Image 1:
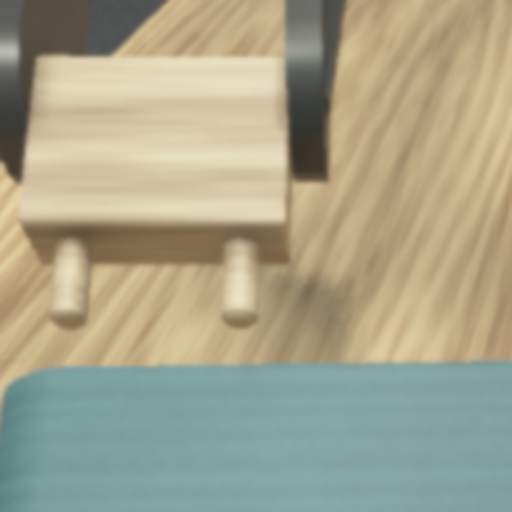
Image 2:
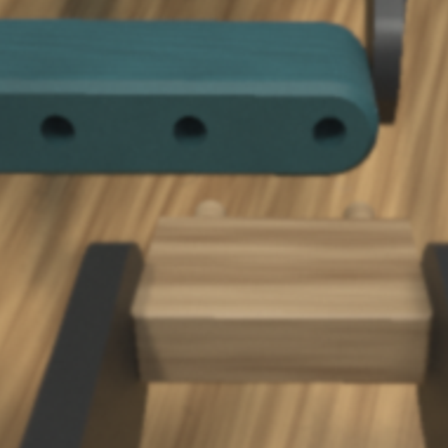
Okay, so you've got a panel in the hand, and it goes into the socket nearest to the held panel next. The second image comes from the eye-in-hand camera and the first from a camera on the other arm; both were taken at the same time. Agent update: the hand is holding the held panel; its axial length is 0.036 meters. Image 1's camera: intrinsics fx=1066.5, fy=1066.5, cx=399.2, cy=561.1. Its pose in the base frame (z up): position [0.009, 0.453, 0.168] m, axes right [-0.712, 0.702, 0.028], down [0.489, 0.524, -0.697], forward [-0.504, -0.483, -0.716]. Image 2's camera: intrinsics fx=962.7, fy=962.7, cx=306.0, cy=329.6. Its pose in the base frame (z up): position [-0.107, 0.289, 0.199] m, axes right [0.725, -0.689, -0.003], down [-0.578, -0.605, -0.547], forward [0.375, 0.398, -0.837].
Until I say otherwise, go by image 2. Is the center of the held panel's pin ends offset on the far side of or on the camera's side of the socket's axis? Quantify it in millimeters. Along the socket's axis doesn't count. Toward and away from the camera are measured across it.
5.8 mm to the far side

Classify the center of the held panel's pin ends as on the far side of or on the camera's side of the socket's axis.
Far side

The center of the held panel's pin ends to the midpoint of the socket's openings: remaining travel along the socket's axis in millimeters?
13.9 mm

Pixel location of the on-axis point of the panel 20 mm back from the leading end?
[283, 280]

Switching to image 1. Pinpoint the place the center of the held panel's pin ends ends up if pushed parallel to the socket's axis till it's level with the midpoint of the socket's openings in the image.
[146, 423]

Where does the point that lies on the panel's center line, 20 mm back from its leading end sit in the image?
[163, 183]

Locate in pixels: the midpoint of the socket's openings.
[169, 394]

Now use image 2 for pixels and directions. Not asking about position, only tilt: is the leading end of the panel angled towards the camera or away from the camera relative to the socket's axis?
Away

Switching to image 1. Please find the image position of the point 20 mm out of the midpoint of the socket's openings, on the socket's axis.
[179, 249]

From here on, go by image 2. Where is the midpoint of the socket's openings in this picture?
[259, 132]

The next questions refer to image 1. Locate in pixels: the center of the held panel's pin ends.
[154, 323]

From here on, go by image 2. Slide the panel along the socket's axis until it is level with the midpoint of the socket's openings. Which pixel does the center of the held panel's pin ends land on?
[285, 168]

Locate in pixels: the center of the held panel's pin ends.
[285, 213]

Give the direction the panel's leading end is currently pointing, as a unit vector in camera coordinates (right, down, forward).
[-0.01, -0.51, 0.86]
